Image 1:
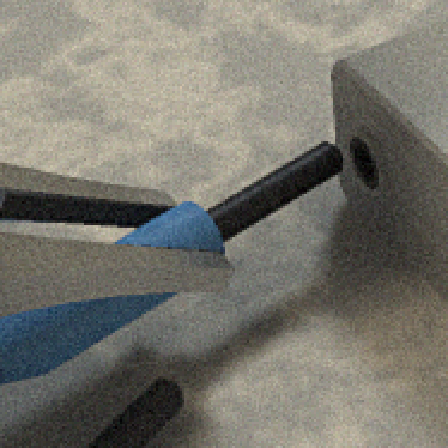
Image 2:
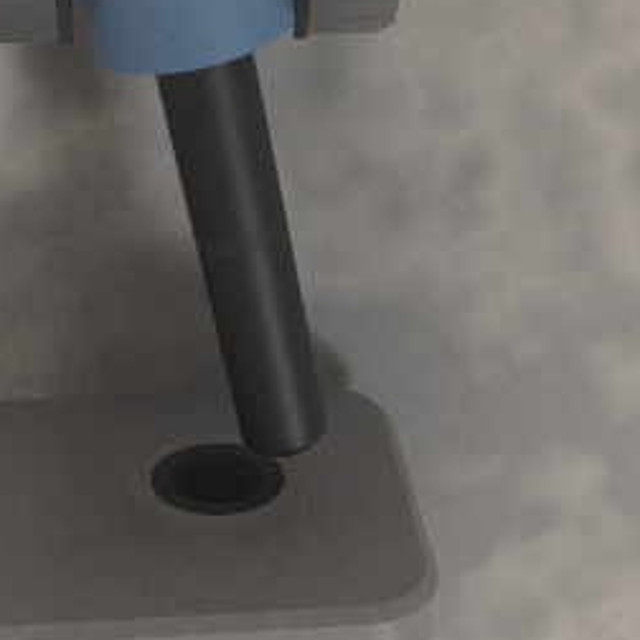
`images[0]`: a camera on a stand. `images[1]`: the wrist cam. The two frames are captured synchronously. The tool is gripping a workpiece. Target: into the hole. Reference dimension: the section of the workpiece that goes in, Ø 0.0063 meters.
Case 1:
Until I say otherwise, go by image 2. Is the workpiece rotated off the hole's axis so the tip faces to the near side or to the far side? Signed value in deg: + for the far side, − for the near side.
1
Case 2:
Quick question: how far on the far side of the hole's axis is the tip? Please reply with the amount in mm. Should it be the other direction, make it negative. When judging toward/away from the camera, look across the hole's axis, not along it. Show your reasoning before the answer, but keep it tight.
Image 2: tip at (286, 440), hole at (217, 478)
Image 1: tip at (335, 155), hole at (364, 163)
Let g be the gap along the axis, d the offset away from image 2's camera, and s the offset to the right in image 2
s ≈ 5.1 mm
In image 2 it looks 2.7 mm out along the axis: 0.85 g + 0.53 d - 0.01 s = 2.7
In image 1 it looks -3.4 mm across the axis (down is positive): 0.7 d - 0.71 s = -3.4
Solving: g = 3.0 mm, d = 0.3 mm
So: 0.3
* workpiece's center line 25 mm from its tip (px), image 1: (224, 221)
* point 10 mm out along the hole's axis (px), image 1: (315, 184)
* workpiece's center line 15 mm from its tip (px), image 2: (245, 253)
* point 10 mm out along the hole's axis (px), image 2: (215, 357)
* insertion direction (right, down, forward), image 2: [0.00, 0.77, 0.64]
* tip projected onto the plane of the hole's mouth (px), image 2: (286, 475)
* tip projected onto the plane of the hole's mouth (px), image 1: (349, 148)
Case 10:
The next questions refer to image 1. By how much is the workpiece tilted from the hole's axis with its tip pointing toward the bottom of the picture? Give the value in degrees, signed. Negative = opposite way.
-7
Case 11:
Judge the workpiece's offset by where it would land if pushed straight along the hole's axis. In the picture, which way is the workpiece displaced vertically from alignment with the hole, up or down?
Up
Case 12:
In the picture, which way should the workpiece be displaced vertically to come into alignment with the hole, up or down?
Down
